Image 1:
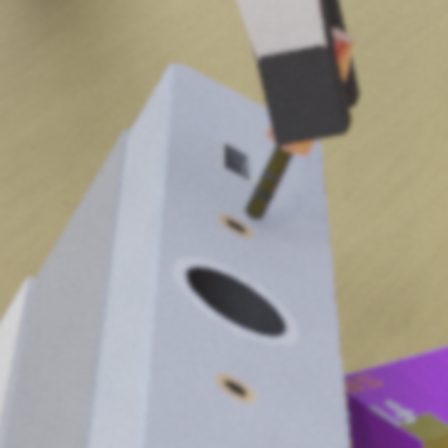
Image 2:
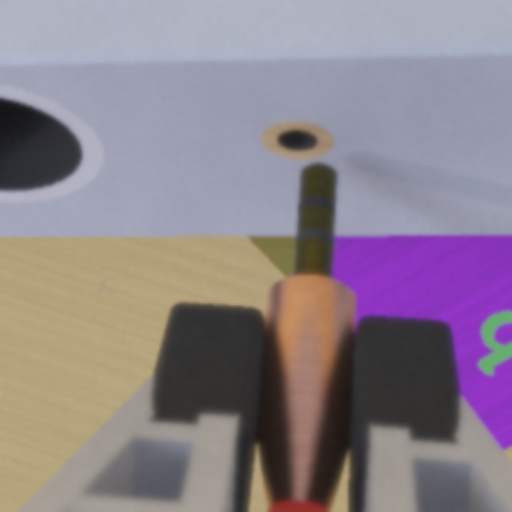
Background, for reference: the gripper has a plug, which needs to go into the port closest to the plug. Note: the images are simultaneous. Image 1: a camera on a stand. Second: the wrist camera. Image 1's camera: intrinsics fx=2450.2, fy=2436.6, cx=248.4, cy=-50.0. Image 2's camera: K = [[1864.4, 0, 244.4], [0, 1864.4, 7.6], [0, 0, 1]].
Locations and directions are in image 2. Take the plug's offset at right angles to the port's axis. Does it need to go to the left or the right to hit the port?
left

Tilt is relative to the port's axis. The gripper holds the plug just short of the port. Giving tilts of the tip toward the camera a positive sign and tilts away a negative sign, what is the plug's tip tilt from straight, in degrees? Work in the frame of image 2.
-5°

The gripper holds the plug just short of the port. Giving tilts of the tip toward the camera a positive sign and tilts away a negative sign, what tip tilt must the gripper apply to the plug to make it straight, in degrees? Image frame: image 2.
+5°

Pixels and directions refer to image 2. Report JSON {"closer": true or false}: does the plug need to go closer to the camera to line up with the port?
{"closer": true}

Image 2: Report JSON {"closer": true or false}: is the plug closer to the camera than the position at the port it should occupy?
{"closer": false}
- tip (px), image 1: [252, 216]
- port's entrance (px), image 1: [236, 226]
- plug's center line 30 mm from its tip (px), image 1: [329, 57]
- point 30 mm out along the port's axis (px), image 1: [328, 75]
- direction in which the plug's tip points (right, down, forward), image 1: [-0.41, 0.88, 0.23]
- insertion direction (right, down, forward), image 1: [-0.50, 0.84, 0.24]
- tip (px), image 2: [319, 170]
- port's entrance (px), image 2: [297, 140]
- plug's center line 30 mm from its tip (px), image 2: [301, 466]
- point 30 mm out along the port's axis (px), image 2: [276, 447]
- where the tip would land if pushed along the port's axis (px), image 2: [320, 150]
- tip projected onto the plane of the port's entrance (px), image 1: [246, 227]
